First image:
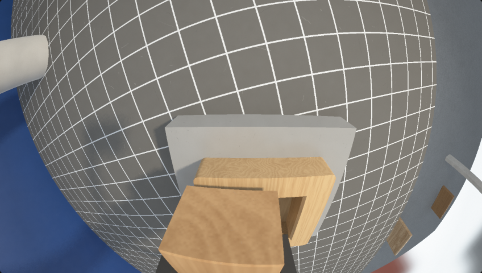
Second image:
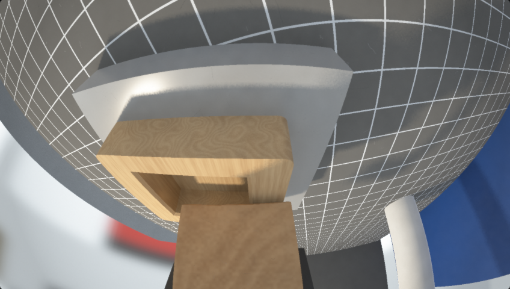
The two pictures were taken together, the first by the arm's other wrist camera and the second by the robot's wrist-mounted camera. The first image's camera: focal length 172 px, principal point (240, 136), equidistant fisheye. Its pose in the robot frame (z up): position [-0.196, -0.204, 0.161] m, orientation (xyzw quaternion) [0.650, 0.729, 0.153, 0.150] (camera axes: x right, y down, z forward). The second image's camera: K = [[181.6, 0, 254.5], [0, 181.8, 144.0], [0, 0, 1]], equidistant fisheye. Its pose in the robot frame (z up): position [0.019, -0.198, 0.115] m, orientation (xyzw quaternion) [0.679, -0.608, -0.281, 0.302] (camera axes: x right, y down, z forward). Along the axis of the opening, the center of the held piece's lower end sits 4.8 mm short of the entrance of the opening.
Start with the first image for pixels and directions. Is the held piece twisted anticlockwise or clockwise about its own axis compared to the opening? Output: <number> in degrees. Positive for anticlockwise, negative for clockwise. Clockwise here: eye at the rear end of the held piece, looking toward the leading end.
0.0
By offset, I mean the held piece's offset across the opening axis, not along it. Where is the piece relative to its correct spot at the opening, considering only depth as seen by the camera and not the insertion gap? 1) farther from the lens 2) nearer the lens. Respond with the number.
2
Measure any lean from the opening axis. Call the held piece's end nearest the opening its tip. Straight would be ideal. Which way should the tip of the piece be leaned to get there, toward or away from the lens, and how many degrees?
Away from the lens, 1.9°
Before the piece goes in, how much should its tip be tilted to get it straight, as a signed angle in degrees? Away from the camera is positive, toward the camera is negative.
+1.9°
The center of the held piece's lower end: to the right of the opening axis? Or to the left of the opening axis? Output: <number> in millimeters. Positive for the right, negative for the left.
-21.8
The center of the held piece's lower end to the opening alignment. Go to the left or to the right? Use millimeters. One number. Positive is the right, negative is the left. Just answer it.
21.8
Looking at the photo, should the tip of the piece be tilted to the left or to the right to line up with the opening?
To the left.
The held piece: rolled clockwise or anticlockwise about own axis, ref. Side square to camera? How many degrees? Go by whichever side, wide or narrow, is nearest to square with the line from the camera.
Anticlockwise, 7.3 degrees
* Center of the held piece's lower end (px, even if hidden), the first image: (232, 215)
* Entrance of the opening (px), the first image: (261, 224)
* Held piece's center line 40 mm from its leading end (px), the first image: (225, 266)
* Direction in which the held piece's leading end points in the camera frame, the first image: [0.08, -0.45, 0.89]
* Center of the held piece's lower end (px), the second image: (239, 221)
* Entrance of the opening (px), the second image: (200, 203)
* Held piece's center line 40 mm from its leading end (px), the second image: (241, 283)
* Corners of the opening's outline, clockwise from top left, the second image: (134, 173), (246, 179), (251, 220), (175, 214)
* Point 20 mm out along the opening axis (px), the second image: (195, 235)
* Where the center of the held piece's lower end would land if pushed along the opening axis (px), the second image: (240, 214)
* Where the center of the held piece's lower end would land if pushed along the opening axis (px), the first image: (233, 211)
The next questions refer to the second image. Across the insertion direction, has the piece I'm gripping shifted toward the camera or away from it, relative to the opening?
It has shifted away from the camera.
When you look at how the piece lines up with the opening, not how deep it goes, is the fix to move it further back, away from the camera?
No
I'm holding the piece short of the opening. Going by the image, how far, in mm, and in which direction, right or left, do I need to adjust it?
25.5 mm, left
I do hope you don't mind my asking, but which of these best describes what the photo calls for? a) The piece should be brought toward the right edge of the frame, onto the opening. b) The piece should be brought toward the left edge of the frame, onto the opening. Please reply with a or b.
b
